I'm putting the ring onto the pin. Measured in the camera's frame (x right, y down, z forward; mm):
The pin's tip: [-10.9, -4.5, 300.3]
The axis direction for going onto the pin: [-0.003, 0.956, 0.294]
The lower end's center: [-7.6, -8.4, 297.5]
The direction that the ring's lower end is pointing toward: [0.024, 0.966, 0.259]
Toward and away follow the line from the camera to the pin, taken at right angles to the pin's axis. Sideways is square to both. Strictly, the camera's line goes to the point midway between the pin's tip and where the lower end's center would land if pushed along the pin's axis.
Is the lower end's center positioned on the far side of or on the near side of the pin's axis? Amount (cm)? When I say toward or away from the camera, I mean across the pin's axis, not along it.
Near side, 0.2 cm
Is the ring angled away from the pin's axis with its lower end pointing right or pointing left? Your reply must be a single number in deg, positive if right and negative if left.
+1
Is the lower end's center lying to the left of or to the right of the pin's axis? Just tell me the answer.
Right
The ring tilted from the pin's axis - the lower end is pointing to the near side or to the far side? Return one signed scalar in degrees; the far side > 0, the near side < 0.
-2
